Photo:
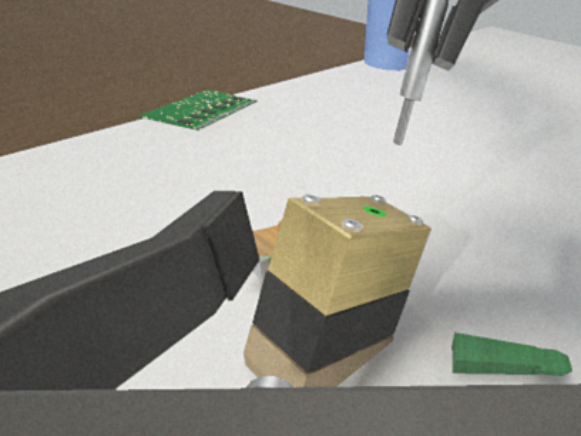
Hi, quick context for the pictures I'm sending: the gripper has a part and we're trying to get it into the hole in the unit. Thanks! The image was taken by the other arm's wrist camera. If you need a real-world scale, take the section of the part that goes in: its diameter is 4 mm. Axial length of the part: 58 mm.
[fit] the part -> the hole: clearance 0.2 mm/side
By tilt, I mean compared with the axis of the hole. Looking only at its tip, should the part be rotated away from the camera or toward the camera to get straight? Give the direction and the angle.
Toward the camera, 6°
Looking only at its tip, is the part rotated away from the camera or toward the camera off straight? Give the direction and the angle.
Away from the camera, 6°
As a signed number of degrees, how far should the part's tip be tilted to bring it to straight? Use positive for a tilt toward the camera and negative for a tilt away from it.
+6°
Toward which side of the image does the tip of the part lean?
Right
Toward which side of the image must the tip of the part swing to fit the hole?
Left
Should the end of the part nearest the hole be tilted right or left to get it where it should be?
left
